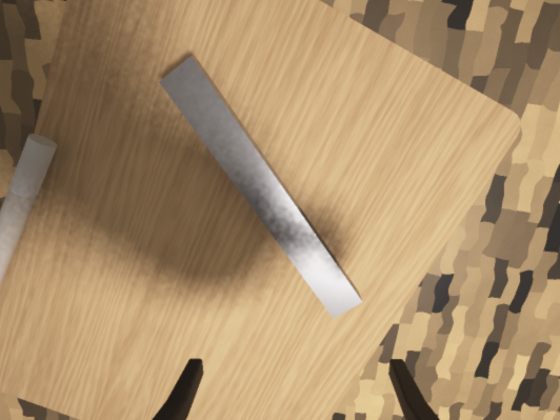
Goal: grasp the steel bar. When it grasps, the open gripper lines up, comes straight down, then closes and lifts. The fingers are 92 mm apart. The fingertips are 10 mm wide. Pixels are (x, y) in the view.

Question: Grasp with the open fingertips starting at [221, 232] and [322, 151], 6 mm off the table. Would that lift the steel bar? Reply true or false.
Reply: true
